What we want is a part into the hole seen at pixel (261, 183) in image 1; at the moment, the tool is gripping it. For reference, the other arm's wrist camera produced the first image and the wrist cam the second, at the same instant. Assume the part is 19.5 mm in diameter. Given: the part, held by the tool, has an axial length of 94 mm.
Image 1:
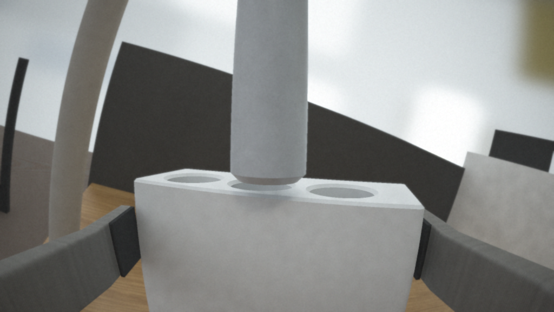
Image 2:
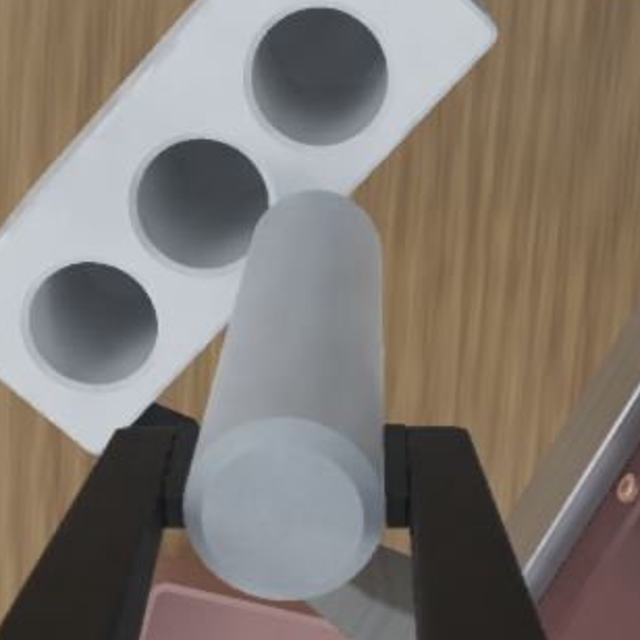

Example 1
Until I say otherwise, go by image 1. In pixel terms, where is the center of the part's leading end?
(267, 180)
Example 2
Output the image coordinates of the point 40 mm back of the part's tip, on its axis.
(271, 29)
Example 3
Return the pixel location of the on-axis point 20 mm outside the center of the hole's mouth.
(262, 121)
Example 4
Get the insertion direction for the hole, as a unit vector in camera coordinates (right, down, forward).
[-0.03, 1.00, 0.08]
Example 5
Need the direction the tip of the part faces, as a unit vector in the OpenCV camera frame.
[-0.02, 1.00, 0.07]
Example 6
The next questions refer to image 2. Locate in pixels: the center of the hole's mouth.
(202, 206)
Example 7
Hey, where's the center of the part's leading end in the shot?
(316, 251)
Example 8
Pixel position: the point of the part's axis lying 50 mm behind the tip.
(302, 364)
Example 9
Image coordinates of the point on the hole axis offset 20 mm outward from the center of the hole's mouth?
(190, 242)
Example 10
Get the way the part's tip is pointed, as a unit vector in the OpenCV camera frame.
[0.01, -0.40, 0.92]
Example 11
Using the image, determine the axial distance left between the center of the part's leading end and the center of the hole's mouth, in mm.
4.3 mm
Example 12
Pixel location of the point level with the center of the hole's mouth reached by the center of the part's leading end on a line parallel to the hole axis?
(317, 243)
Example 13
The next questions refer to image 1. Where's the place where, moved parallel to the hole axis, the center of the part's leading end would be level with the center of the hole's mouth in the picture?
(267, 196)
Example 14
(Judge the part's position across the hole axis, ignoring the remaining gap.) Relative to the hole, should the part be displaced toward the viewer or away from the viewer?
Away from the viewer
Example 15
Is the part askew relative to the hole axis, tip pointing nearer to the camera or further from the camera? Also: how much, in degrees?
nearer, 1°
